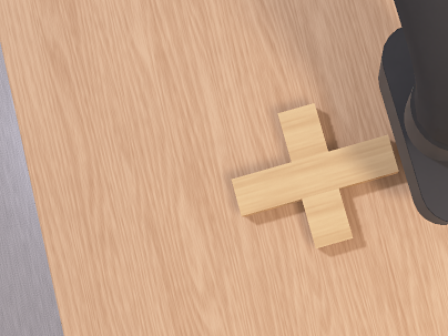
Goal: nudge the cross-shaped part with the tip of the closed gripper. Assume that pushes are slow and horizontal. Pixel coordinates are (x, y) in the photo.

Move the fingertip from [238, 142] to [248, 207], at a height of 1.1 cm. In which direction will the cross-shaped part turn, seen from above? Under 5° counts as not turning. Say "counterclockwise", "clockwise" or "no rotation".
counterclockwise
